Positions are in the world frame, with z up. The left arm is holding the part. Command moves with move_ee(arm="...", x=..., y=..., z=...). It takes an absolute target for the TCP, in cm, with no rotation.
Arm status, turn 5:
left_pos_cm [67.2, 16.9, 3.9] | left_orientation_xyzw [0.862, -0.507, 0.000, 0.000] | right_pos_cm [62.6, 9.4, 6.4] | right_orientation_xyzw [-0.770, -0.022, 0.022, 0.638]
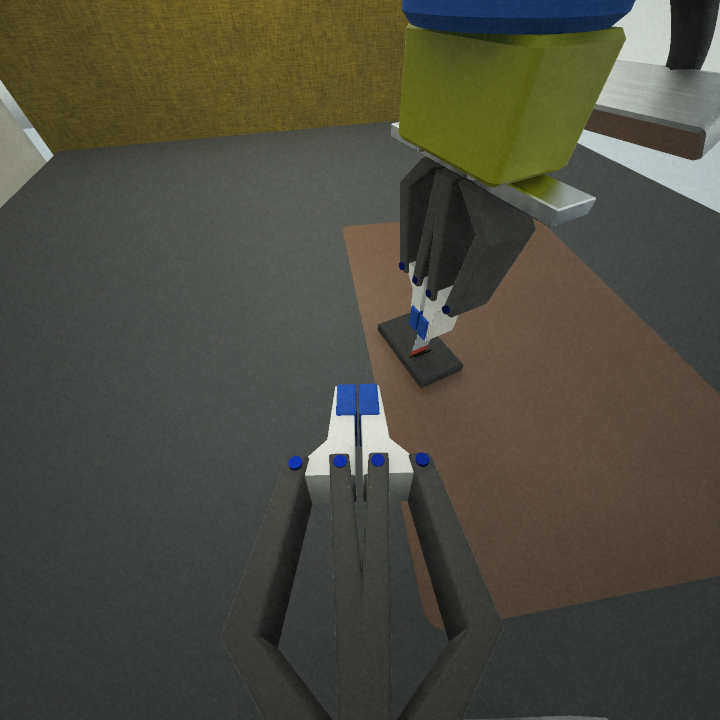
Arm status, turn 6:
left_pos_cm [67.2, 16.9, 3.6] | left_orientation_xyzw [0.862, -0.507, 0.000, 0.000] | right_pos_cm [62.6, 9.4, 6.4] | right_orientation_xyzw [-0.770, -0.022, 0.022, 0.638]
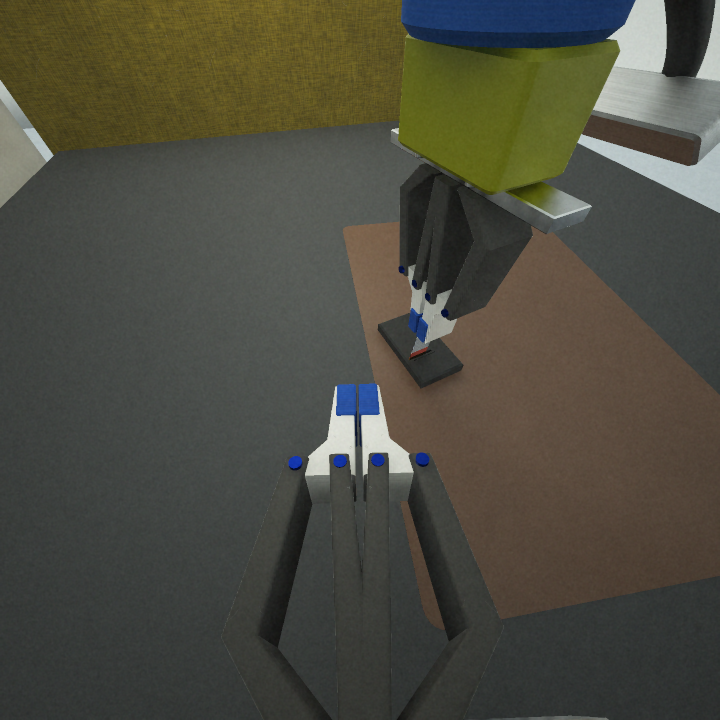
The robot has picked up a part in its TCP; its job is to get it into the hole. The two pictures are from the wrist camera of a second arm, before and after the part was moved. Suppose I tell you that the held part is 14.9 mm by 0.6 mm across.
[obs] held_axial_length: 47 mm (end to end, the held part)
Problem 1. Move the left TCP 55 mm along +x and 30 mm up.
move_ee(arm="left", x=72.7, y=16.9, z=6.6)
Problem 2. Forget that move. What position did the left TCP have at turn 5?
[67.2, 16.9, 3.9]
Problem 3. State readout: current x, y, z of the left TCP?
[67.2, 16.9, 3.6]
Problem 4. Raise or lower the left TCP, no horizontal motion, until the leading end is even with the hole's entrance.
move_ee(arm="left", x=67.2, y=16.9, z=3.6)
